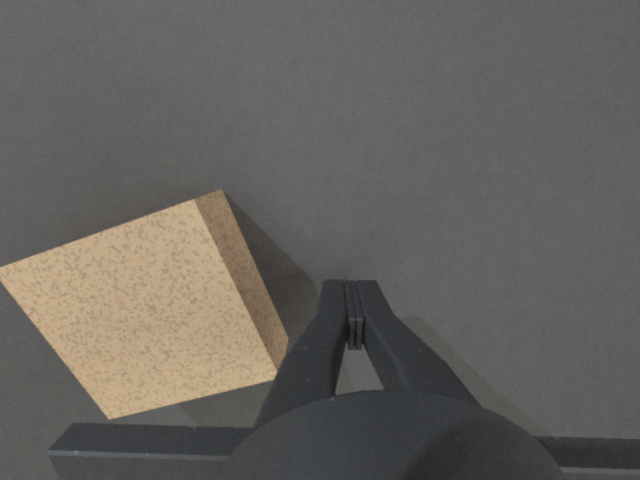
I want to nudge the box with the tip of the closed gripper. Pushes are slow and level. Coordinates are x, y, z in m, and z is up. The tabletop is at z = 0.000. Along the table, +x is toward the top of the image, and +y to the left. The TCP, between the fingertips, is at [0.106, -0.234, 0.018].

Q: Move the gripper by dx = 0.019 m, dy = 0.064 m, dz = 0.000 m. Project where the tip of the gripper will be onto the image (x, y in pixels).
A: [207, 252]

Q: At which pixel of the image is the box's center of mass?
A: [162, 309]

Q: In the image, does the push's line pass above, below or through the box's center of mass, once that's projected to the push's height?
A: Above it

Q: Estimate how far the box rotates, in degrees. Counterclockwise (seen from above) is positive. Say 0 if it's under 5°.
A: 19

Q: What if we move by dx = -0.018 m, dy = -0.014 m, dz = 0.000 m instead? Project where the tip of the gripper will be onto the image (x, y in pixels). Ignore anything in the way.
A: [377, 326]
